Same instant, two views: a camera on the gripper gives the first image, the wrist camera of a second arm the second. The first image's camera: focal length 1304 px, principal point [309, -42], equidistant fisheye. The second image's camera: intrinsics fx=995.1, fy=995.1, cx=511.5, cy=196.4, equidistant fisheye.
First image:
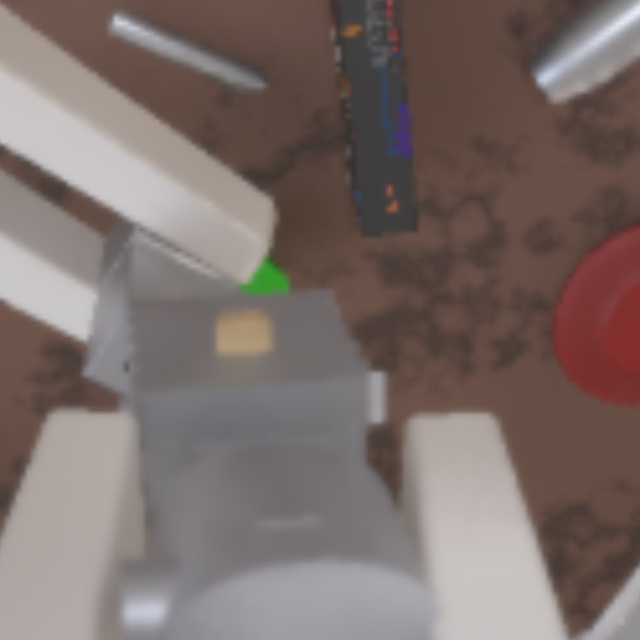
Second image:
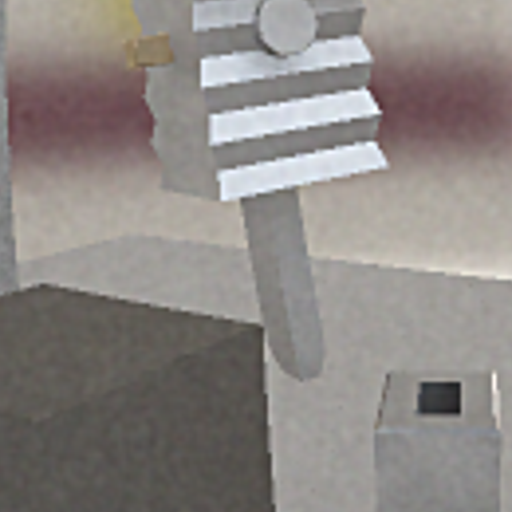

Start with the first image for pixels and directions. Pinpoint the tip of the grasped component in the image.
[214, 299]
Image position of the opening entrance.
[162, 373]
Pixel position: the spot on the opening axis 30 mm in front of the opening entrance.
[153, 540]
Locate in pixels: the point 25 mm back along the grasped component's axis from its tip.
[240, 400]
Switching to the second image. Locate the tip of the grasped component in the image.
[300, 373]
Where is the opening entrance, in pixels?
[439, 397]
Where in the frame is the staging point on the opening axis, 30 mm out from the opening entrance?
[439, 48]
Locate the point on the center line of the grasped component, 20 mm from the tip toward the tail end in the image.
[259, 145]
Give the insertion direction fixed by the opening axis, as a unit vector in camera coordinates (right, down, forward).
[-0.01, 0.99, 0.16]
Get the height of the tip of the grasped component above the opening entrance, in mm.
2.2
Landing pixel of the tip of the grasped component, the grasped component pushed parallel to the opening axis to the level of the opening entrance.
[301, 397]
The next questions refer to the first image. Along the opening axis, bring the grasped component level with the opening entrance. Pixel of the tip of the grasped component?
[214, 289]
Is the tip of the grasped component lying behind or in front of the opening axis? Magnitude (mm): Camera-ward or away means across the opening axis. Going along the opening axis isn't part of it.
10.8 mm in front
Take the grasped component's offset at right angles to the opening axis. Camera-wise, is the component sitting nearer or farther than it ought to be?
nearer
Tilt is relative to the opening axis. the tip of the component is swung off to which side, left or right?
left
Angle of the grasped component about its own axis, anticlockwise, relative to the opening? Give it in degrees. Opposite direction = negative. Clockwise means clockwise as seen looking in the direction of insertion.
+31
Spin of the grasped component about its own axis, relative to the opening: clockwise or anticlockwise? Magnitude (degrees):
31° anticlockwise
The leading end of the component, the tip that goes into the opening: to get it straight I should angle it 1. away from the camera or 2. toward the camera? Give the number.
2
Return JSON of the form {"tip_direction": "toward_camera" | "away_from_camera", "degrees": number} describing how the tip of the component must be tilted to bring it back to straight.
{"tip_direction": "toward_camera", "degrees": 7}
